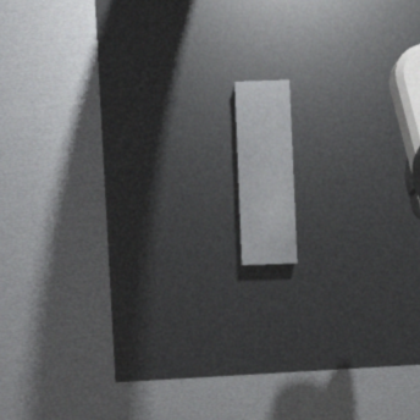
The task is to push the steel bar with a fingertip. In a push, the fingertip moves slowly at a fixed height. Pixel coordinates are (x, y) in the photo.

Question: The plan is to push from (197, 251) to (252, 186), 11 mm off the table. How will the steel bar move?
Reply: It slides, and turns counterclockwise by about 10° (seen from above).
